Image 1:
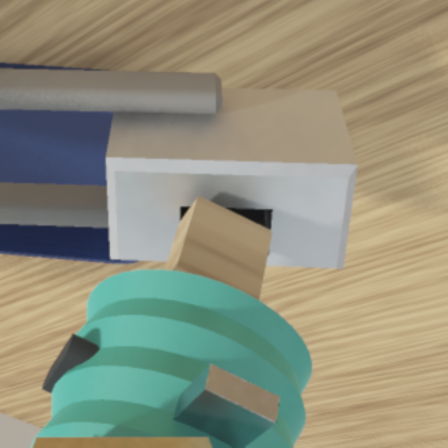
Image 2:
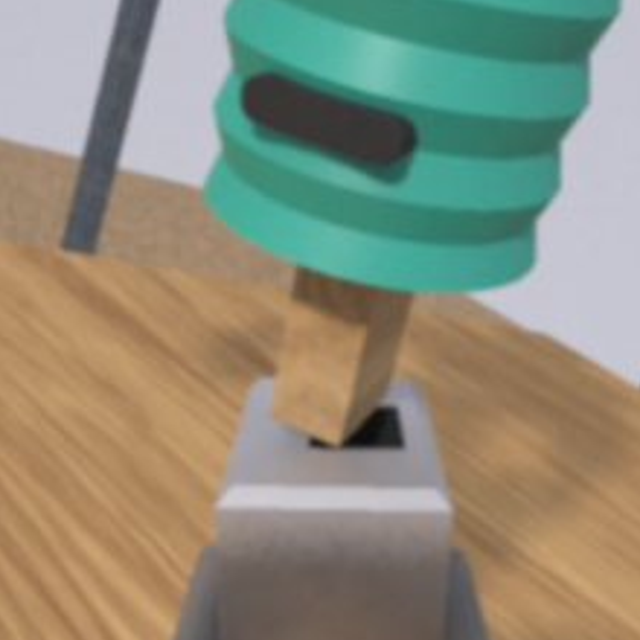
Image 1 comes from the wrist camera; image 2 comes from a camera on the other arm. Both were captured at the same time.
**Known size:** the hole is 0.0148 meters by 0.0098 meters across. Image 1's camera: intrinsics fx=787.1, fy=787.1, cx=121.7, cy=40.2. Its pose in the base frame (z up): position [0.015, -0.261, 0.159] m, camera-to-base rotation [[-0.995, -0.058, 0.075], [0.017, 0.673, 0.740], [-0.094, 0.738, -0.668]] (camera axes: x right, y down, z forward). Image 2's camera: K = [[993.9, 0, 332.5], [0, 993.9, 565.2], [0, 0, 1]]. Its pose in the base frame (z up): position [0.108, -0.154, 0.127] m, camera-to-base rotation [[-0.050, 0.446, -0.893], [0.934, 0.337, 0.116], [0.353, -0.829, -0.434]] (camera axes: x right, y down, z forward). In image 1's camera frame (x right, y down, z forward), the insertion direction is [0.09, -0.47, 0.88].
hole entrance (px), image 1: (225,231)
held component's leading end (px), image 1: (225,225)
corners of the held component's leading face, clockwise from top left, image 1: (199,196), (270,230), (249,253), (181,221)
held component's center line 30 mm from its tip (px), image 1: (179,402)
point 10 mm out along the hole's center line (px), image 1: (227,275)
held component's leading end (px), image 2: (329,408)
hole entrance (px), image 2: (356,426)
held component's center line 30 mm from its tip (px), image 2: (395,115)
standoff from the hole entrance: 1.9 mm
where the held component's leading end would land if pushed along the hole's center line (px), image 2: (329,426)
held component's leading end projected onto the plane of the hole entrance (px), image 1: (224,217)
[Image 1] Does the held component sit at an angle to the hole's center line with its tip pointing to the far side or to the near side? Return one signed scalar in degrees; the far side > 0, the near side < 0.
-10
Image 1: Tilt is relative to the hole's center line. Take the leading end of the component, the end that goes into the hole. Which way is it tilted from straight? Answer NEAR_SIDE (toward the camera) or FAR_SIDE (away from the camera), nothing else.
NEAR_SIDE
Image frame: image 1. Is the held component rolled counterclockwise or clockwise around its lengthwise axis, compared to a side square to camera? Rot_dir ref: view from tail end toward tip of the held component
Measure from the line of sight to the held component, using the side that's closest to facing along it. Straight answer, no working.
clockwise
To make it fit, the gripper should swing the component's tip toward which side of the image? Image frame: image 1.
Left
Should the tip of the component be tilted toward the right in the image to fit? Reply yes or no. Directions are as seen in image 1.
no
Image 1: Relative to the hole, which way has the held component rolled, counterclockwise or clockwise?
clockwise
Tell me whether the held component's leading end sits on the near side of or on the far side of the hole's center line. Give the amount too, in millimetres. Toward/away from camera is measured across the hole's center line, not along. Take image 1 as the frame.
near side, 2.9 mm
